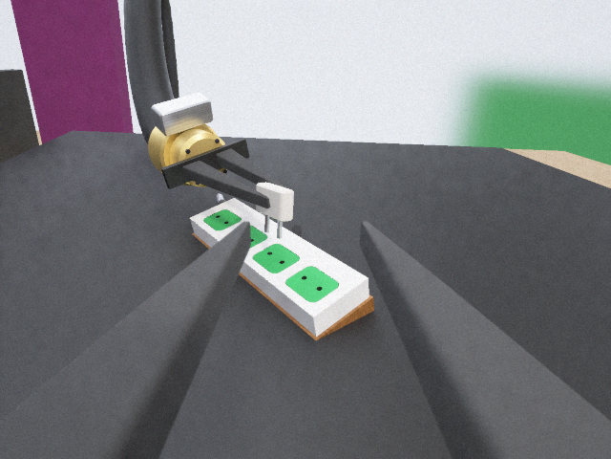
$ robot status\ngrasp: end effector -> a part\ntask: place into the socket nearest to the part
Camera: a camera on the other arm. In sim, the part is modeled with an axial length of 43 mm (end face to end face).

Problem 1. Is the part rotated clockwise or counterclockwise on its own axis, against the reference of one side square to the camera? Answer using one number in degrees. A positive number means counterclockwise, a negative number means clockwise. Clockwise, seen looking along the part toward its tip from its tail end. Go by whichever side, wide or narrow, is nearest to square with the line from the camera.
35
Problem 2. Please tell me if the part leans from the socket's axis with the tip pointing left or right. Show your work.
Tip at x=272, y=235
30 mm back along its center line: x=274, y=201
If it were straight, that would be at x=266, y=205
The difference has a component of 7.8 px right
At about 1.2 px/mm, that's 7.8 / 1.2 = 6.5 mm
Its tail end leans asin(6.5 / 30) = 13° that way, so its tip points left
Final answer: left
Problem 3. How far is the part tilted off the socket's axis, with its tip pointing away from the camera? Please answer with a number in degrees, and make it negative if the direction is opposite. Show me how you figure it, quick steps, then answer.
If it were straight, the part would be seen about 57° from end-on
It's seen about 72° from end-on
Its tail end leans 72 - 57 = 15° farther from the camera, so its tip points closer to the camera
Final answer: -15
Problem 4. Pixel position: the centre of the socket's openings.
x=275, y=257
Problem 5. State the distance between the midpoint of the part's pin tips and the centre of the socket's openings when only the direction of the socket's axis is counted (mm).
23.9 mm
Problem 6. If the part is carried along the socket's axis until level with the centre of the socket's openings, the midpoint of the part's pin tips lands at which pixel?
x=277, y=256
